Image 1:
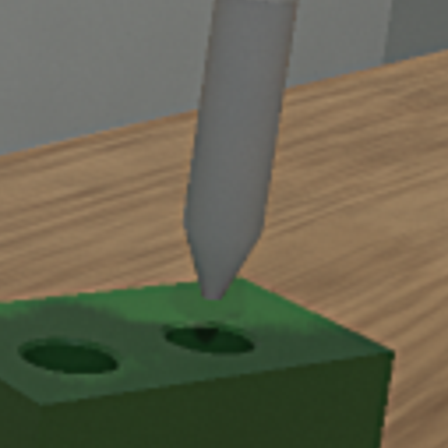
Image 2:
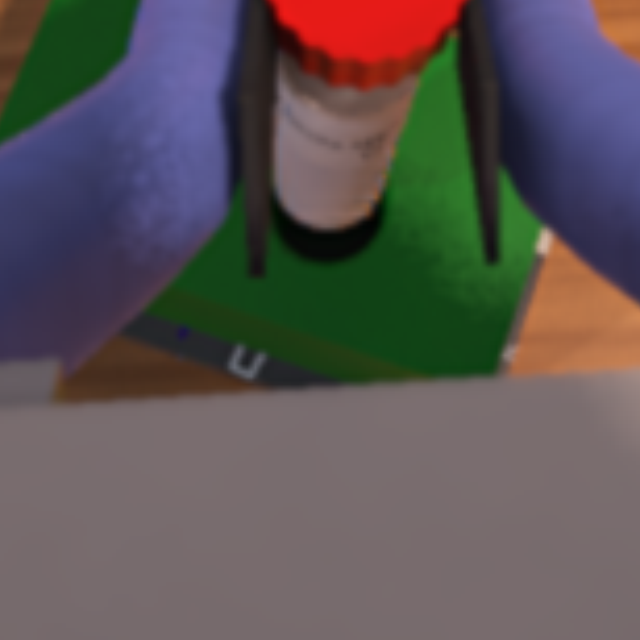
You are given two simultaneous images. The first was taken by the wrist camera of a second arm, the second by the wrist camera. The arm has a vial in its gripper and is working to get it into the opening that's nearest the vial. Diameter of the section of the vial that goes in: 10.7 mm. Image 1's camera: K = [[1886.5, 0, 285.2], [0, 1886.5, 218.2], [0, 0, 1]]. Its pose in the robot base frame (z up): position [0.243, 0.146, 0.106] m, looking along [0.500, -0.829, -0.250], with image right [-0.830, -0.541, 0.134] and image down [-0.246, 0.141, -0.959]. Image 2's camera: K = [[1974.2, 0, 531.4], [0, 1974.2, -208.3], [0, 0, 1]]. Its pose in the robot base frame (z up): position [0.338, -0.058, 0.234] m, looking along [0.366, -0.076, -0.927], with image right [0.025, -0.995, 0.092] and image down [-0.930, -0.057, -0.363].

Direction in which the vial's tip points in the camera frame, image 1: [-0.15, 0.96, 0.22]
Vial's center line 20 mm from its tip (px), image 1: (233, 150)
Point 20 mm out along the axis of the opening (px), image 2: (327, 167)
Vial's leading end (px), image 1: (212, 297)
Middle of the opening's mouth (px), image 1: (210, 336)
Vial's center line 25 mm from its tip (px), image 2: (335, 140)
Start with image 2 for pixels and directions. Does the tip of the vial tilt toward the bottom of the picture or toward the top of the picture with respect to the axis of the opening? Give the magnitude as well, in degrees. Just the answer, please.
0 degrees
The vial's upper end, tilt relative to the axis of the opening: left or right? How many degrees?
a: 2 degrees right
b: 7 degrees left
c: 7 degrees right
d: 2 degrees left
a
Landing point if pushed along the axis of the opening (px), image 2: (326, 199)
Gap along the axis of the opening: 6 mm
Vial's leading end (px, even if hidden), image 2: (326, 190)
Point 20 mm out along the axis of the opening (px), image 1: (229, 192)
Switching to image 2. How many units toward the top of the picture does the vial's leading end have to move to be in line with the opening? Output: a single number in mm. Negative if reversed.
0
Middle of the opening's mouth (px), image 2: (328, 203)
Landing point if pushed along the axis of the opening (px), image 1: (206, 336)
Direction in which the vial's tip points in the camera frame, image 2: [-0.13, 0.36, 0.92]
